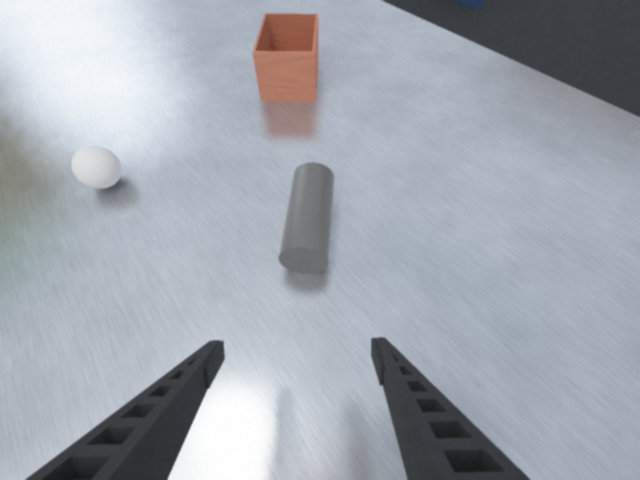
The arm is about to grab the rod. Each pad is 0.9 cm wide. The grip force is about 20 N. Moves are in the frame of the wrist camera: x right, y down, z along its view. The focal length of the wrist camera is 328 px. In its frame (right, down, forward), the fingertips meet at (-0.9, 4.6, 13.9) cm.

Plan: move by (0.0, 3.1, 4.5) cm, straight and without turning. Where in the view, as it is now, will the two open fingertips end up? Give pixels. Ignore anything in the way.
(248, 378) and (359, 376)

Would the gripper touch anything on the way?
No.
